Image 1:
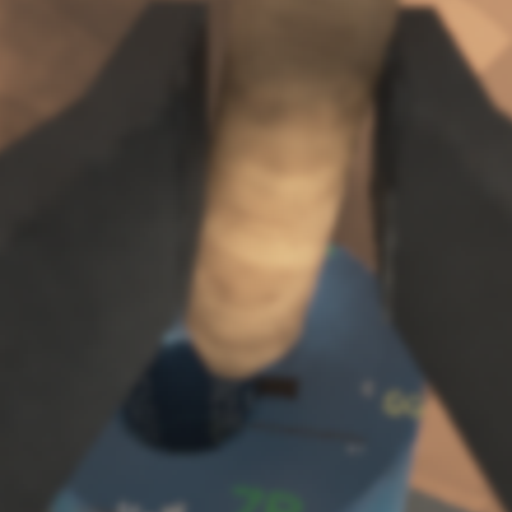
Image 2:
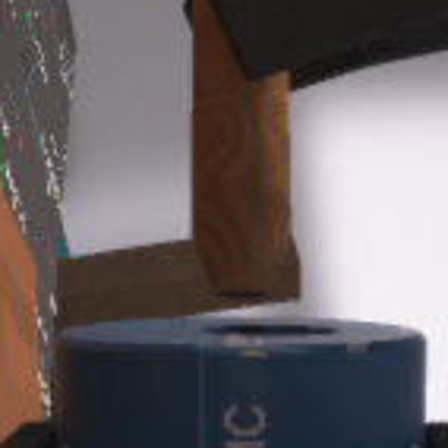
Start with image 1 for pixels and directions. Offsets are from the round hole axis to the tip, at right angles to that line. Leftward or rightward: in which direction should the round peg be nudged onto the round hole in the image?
Leftward
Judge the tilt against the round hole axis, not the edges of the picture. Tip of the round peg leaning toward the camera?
No
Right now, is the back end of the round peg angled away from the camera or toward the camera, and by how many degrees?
Toward the camera, 2 degrees
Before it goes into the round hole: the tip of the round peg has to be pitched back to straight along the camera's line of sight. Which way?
Toward the lens
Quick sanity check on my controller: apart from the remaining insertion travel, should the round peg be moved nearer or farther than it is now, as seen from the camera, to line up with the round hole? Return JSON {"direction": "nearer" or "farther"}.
{"direction": "nearer"}
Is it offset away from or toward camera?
Away
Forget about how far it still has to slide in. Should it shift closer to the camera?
Yes
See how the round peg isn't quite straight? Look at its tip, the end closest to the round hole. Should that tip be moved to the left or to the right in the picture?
Right
